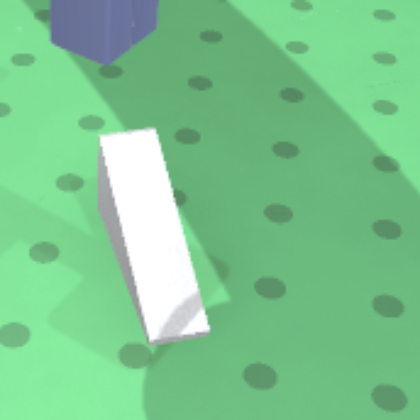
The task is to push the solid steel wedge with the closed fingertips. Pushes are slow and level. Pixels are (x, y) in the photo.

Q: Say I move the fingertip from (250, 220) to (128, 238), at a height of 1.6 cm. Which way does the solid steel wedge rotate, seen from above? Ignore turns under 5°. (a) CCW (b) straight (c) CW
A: c
